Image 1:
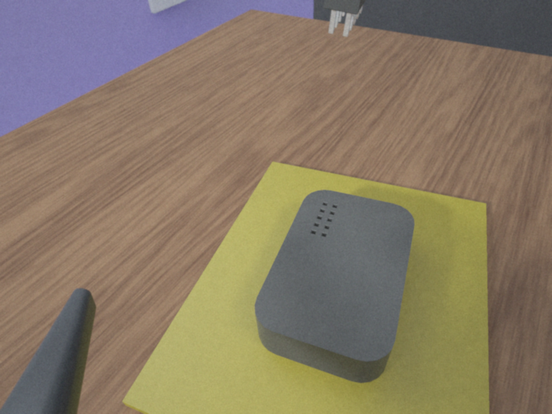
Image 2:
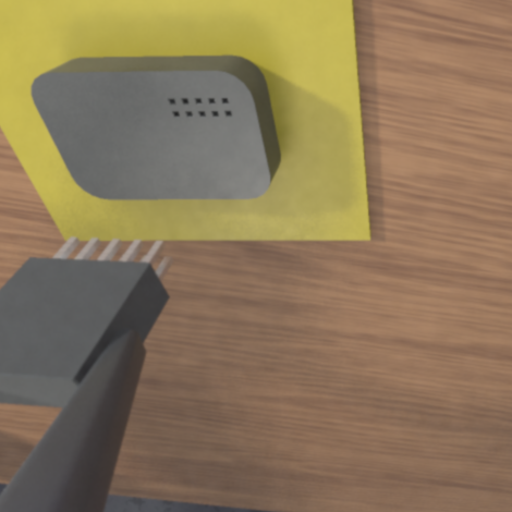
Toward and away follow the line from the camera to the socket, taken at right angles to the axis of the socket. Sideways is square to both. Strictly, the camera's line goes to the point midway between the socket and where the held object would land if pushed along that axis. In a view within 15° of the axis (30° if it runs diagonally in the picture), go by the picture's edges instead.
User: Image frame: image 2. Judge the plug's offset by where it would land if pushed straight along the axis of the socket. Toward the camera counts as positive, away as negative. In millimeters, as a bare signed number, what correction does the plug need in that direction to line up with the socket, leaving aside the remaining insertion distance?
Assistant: -11.3
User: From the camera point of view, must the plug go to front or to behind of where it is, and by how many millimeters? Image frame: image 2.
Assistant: To behind, 11.3 mm
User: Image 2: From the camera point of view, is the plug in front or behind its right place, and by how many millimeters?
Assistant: In front, 11.3 mm
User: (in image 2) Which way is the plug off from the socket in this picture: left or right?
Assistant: right
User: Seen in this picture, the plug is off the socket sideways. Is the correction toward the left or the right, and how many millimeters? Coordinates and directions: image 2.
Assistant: Toward the left, 9.6 mm
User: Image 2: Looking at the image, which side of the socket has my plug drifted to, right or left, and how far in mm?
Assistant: Right, 9.6 mm
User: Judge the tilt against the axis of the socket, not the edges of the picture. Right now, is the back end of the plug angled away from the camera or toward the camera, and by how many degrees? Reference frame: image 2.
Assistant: Away from the camera, 7 degrees
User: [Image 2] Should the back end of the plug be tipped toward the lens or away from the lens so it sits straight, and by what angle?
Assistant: Toward the lens, 7°
